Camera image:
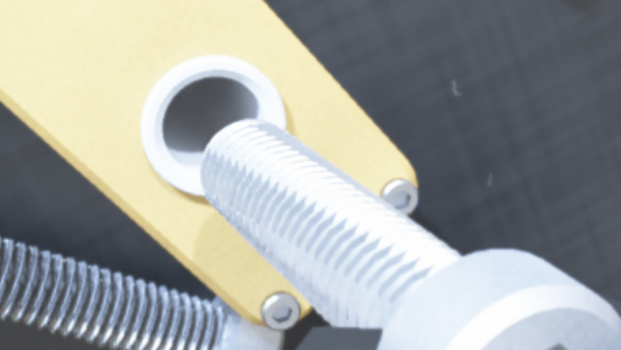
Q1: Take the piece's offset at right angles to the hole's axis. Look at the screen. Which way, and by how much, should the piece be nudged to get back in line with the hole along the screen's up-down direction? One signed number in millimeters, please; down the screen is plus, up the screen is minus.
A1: -3.1 mm
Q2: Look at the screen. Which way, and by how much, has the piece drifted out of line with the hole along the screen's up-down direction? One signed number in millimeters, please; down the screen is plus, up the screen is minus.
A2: +3.1 mm
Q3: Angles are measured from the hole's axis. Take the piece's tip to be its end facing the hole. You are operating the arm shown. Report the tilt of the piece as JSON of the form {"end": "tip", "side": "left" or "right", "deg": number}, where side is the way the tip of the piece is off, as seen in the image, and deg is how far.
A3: {"end": "tip", "side": "left", "deg": 7}
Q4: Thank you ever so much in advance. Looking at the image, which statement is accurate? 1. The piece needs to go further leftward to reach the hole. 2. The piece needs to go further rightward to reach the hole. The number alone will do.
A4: 1
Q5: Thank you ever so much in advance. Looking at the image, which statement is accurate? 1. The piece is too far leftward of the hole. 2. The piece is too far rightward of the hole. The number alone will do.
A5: 2
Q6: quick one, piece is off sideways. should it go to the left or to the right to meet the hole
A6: to the left
